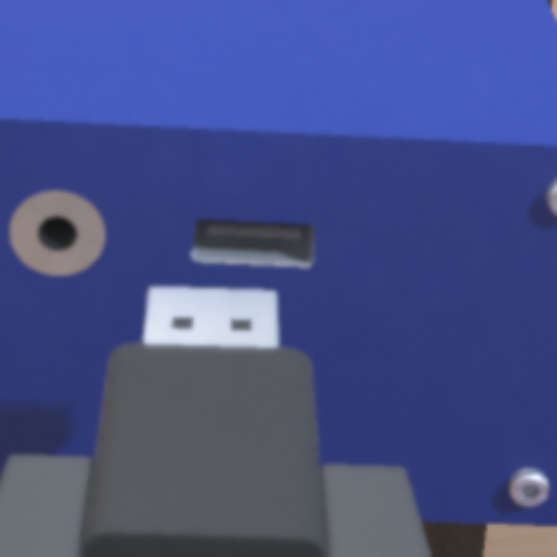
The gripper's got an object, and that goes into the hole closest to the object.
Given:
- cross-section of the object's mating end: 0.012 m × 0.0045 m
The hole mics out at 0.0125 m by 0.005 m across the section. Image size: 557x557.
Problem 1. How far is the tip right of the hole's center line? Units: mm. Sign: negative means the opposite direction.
-4.0
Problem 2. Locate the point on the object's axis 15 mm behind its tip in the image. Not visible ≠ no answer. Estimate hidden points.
(208, 413)
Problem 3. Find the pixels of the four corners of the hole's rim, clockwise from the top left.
(194, 218), (315, 224), (312, 266), (192, 261)
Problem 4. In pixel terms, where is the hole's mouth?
(253, 242)
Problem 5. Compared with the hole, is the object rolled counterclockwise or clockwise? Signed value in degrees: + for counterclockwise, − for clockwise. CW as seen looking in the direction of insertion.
+1.1
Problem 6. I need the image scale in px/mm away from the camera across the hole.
8.5
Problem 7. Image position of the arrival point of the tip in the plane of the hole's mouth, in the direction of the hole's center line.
(214, 236)
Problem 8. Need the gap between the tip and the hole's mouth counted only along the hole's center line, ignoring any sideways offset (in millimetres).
12.6 mm
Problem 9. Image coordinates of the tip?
(212, 308)
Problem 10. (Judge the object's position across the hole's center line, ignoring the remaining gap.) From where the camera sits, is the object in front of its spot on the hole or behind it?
in front
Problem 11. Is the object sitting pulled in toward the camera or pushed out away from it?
Pulled in toward the camera, 0.8 mm.
